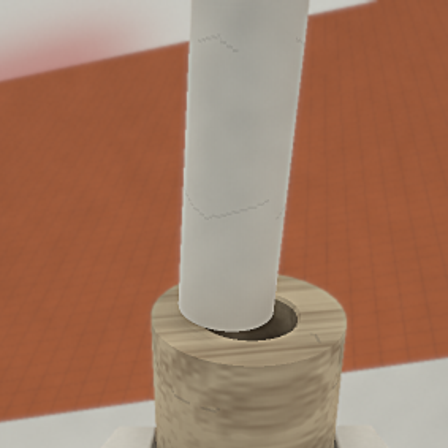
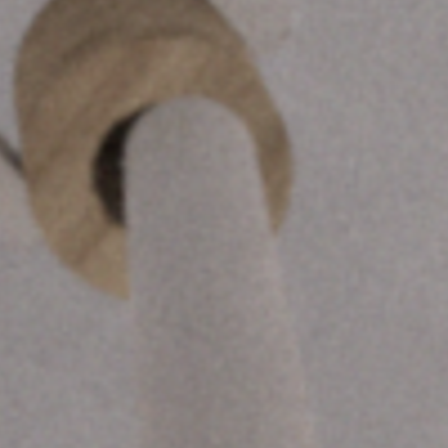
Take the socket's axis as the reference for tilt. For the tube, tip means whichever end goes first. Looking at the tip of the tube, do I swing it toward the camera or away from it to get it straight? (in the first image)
Toward
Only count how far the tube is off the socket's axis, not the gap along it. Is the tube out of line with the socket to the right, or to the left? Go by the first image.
left
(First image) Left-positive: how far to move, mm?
-2.5 mm
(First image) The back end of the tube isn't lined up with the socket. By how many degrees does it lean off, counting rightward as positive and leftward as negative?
+3°
